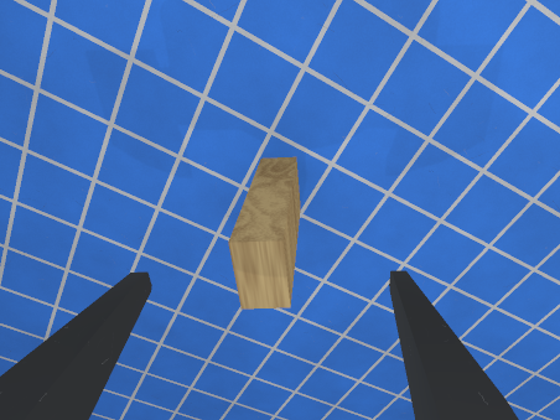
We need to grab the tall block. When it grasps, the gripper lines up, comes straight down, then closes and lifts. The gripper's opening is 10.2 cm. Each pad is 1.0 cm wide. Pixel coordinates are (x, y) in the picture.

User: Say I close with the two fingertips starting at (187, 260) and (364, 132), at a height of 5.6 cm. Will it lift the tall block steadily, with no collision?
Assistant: No.
